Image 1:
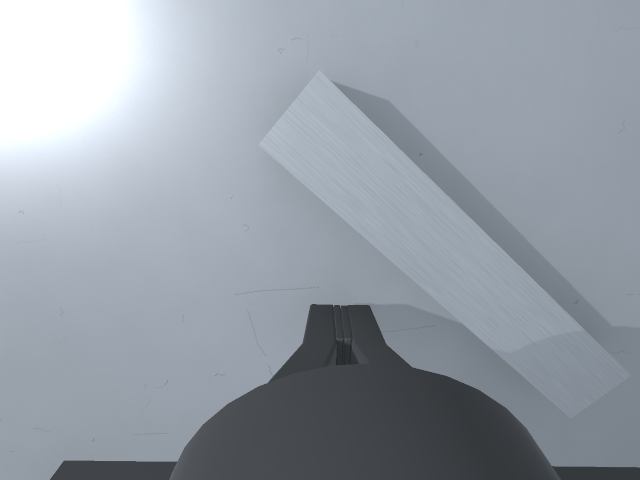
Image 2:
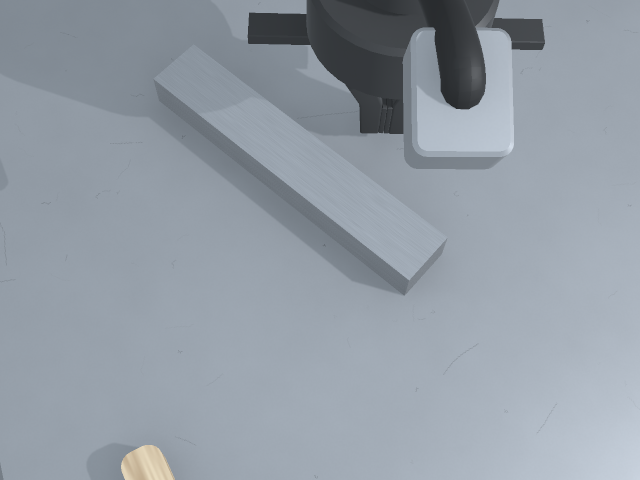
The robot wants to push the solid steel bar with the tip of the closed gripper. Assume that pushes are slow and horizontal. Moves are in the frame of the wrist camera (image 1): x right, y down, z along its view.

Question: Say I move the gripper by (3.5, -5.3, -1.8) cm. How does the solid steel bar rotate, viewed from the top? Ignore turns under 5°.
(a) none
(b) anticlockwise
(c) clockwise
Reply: c

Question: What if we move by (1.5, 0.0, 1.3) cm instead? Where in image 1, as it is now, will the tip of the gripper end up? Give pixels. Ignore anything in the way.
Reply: (371, 322)
